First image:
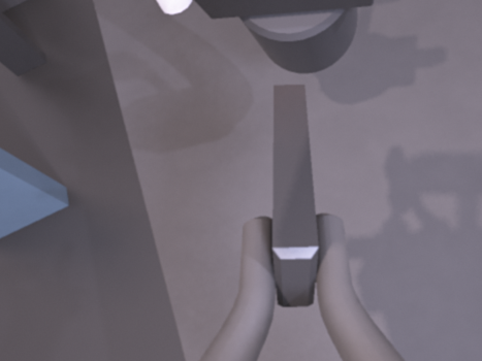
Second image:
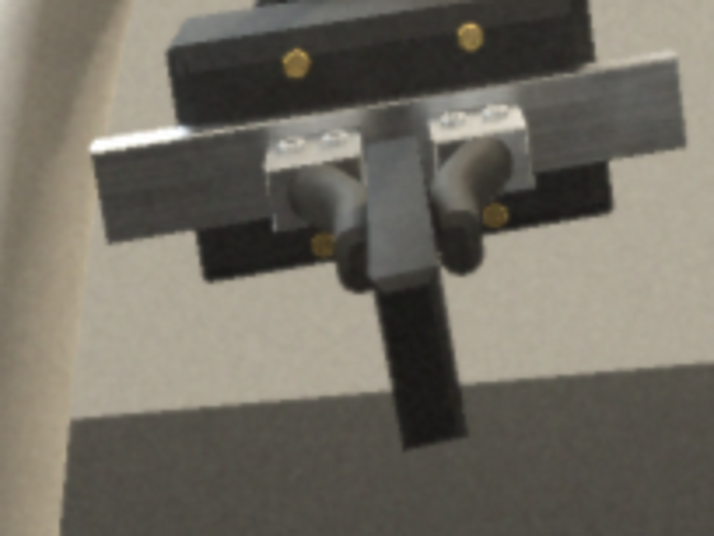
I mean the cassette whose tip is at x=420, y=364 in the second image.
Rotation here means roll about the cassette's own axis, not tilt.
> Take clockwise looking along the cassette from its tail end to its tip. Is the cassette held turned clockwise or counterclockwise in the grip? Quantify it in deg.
clockwise, 2°
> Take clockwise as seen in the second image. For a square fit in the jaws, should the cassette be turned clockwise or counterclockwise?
clockwise
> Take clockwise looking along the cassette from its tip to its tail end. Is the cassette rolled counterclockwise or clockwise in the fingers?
counterclockwise
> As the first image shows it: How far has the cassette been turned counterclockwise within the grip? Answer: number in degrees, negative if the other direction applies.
-2
